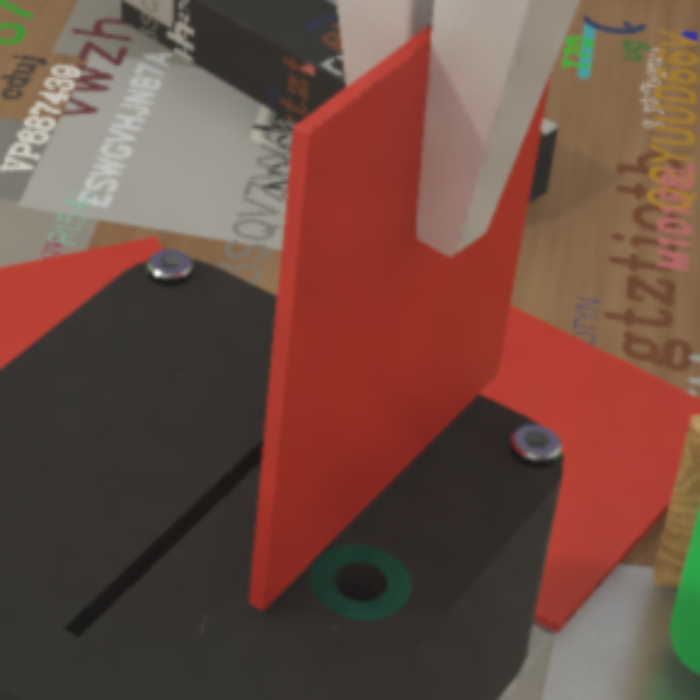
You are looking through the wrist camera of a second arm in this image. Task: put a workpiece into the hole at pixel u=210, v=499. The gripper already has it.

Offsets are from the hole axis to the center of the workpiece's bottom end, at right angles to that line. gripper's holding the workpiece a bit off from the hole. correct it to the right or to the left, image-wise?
to the left

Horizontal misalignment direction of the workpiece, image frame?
right

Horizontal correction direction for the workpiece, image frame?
left

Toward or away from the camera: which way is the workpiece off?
Away from the camera

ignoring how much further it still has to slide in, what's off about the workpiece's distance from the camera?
it's too far

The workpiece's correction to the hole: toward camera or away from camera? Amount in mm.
Toward camera, 6.3 mm.

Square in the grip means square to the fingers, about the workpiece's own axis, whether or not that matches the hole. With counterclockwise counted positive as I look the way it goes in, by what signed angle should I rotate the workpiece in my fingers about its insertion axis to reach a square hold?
-6°
